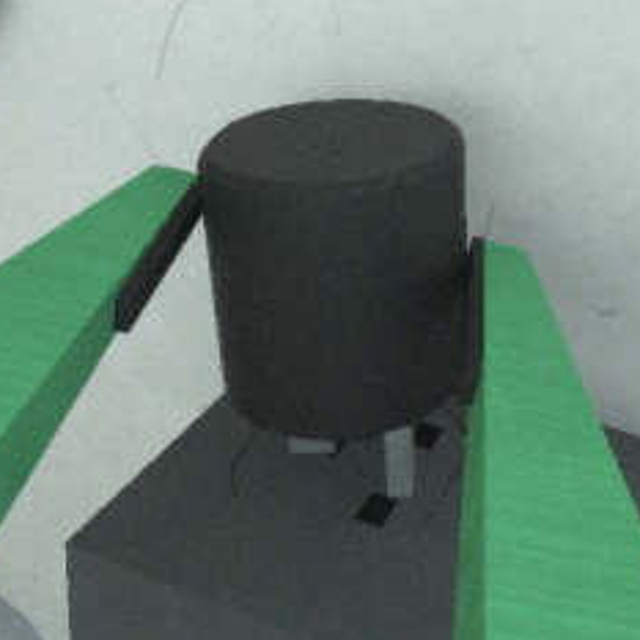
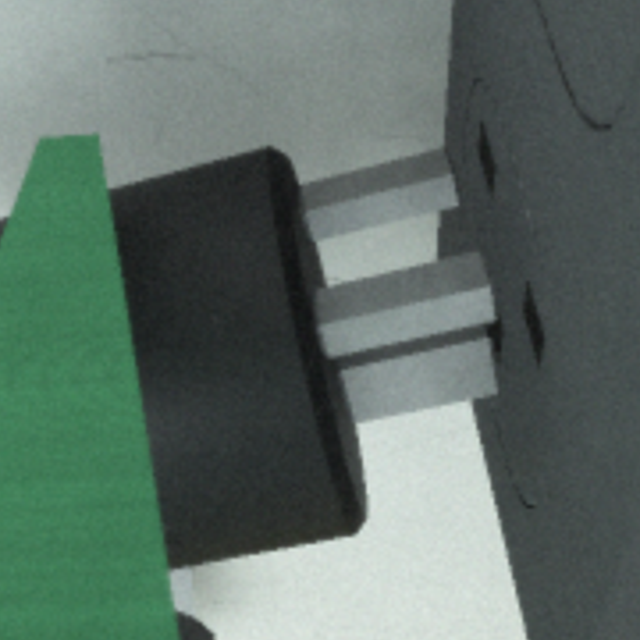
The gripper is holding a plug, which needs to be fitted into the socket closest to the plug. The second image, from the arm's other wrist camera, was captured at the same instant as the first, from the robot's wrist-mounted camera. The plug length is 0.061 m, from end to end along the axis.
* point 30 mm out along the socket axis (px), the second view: (222,333)
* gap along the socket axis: 1.7 mm
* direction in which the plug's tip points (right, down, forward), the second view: [0.95, -0.21, -0.24]
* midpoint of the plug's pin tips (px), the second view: (485,300)
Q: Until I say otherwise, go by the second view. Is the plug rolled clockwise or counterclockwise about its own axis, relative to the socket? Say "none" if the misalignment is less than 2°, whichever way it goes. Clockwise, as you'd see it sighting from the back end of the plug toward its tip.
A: counterclockwise
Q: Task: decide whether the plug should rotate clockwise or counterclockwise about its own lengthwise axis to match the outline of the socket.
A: clockwise
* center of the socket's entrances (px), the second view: (500,295)
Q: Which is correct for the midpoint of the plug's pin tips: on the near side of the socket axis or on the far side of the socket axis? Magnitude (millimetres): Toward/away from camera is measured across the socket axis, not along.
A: near side, 0.2 mm
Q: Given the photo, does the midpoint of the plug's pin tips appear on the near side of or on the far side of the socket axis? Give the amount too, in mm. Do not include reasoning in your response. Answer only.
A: near side, 0.2 mm
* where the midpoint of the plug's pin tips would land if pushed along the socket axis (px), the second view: (501,298)
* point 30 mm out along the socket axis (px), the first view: (369,315)
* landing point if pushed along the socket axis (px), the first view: (354,455)
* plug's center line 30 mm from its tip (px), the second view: (214,362)
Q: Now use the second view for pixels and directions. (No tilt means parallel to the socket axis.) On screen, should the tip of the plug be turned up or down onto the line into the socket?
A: down
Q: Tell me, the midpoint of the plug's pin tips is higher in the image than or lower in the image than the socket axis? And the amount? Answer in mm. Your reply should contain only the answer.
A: lower, 0.3 mm
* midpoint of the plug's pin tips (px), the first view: (355,447)
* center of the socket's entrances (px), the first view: (355,453)
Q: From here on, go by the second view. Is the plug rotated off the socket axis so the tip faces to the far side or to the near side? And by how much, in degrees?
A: near side, 6°
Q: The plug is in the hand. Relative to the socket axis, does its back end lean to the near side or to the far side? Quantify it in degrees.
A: far side, 6°
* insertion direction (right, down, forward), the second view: [0.98, -0.13, -0.13]
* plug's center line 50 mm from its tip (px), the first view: (338,197)
